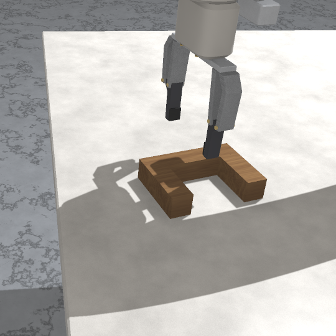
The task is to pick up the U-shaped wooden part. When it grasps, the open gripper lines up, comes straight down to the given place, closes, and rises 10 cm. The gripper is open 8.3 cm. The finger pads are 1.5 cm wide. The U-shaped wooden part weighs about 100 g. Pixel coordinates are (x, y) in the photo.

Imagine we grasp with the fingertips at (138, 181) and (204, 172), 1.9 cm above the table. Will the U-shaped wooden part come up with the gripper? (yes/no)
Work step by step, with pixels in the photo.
Way in: clear.
The fingers overlap it by 0.8 cm from their tips.
Width at the pads: 2.6 cm
Once gripped, the pads press on it about 5° from head-on.
Weight: about 100 g
Center of mass: (196, 174), 4.7 cm horizontally from the middle of where it's gripped
The pads can hold that.
Answer: yes
